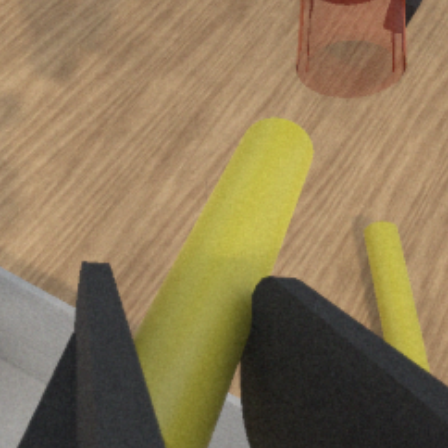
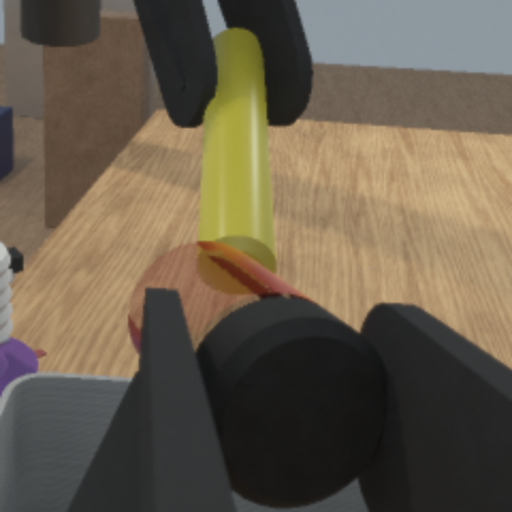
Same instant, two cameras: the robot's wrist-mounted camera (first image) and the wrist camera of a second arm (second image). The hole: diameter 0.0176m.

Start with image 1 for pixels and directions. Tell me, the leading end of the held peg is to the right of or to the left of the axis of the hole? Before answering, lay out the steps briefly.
Tip at (278, 146), hole at (350, 67)
Gap along the axis ≈ 22.5 mm
Pushed straight in, it lands at (284, 57)
Its miss has a component of 66.1 px left
Scale that way ≈ 4.96 px/mm
Offset = 66.1 / 4.96 = 13.3 mm
Answer: left
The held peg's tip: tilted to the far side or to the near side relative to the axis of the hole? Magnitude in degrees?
31° to the far side
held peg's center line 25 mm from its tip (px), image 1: (250, 208)
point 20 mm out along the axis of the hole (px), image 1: (348, 146)
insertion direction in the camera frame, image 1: [0.19, -0.87, 0.46]
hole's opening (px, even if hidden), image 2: (200, 313)
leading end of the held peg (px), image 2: (236, 273)
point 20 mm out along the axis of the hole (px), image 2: (164, 276)
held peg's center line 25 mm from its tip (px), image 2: (235, 189)
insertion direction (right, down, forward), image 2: [0.23, 0.16, -0.96]
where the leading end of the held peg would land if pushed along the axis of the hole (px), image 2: (288, 312)
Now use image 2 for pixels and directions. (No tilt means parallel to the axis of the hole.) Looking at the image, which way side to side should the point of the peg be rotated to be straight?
Right
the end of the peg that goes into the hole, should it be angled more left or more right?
right
